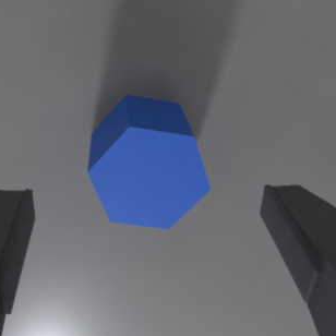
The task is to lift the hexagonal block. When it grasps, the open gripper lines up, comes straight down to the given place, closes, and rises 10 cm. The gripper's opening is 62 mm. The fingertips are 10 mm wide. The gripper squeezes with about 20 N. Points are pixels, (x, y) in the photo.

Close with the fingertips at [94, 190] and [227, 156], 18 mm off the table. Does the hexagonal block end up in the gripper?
Yes
